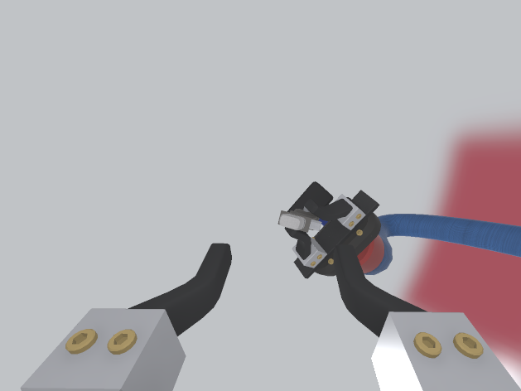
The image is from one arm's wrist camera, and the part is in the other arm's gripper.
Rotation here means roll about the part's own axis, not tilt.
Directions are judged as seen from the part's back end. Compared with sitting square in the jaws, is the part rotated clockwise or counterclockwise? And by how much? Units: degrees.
27 degrees clockwise
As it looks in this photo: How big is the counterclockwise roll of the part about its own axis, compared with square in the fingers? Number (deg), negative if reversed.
27
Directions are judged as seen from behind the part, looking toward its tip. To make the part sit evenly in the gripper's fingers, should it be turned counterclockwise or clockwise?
counterclockwise
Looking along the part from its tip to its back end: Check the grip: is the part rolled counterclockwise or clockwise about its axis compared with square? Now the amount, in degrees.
27 degrees counterclockwise
